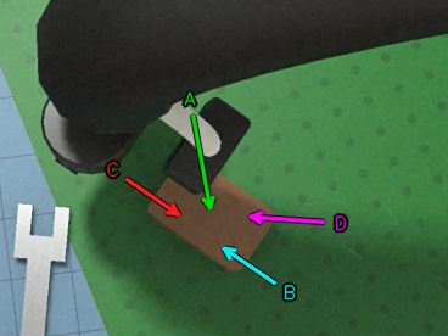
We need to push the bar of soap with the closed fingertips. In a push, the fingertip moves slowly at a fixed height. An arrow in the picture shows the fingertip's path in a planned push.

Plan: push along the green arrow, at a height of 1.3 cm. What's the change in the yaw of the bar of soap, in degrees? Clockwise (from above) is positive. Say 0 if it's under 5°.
-16
